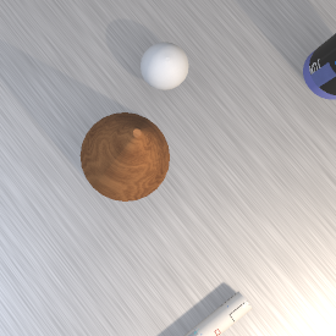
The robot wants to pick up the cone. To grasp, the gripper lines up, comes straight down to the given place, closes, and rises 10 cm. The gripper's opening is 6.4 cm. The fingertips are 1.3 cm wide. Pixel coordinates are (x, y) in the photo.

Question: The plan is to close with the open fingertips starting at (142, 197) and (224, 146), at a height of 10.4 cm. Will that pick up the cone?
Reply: No
